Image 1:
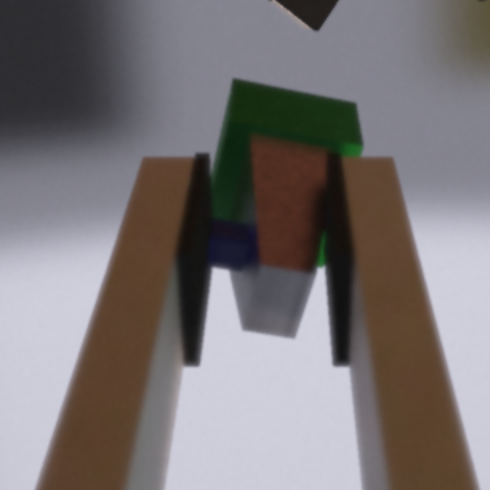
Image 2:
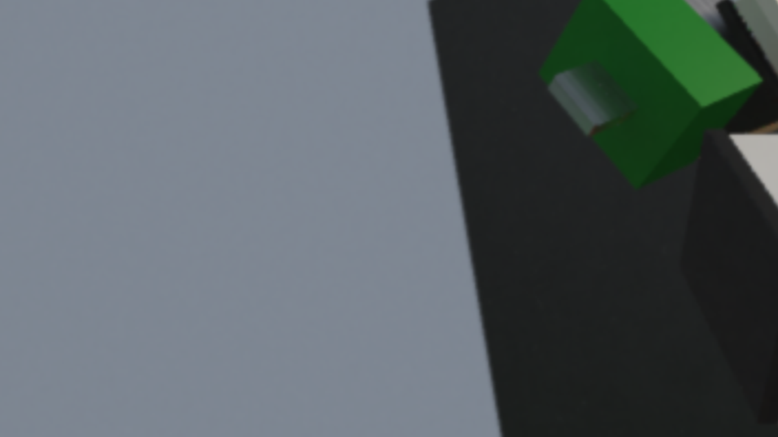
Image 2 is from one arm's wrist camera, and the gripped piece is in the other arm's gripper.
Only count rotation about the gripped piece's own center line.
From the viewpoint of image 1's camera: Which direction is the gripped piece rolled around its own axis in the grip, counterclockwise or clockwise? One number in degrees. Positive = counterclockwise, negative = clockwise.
-13

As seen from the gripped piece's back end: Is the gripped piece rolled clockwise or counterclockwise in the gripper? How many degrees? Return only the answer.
clockwise, 13°

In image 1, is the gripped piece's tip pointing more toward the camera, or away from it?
away
